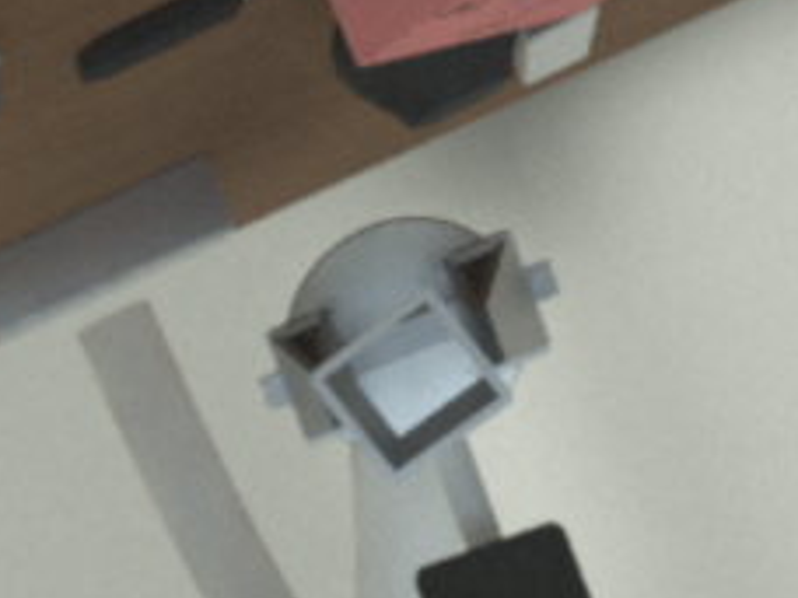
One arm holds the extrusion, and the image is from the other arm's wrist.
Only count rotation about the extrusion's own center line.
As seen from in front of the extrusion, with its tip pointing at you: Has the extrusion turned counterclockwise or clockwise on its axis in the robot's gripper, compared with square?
counterclockwise
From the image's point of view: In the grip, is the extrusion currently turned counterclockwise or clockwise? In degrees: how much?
counterclockwise, 16°
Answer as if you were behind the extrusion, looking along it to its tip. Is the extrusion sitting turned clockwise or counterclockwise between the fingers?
clockwise
